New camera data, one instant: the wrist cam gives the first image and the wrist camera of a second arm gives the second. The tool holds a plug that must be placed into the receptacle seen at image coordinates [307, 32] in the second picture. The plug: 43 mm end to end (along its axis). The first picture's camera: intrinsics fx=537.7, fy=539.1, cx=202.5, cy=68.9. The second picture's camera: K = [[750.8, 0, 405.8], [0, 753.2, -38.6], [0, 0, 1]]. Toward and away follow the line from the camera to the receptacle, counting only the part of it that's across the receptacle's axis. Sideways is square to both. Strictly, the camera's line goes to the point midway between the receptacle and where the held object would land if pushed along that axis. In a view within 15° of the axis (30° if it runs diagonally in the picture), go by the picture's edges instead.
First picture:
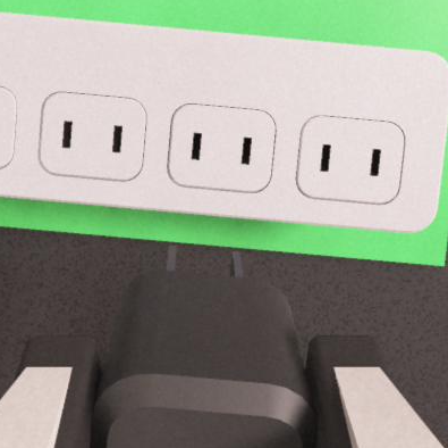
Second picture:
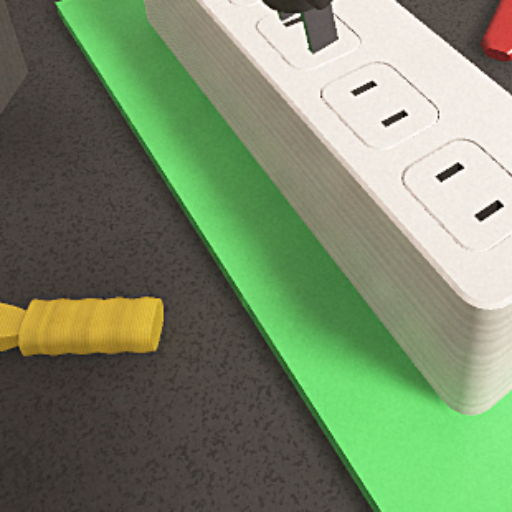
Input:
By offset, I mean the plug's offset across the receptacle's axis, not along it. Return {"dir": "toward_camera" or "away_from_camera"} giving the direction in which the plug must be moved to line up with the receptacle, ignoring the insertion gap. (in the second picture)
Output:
{"dir": "away_from_camera"}

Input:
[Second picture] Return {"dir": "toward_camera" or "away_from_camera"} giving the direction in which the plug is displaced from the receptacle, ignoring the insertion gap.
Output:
{"dir": "toward_camera"}

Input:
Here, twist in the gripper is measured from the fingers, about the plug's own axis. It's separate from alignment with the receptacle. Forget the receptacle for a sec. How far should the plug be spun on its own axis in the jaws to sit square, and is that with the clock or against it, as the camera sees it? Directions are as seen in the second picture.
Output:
6 degrees against the clock

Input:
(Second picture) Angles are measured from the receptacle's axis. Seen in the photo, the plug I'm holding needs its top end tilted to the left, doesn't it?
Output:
No

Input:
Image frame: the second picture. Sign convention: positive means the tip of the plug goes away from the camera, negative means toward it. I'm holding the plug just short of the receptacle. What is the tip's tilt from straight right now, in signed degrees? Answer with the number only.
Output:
6
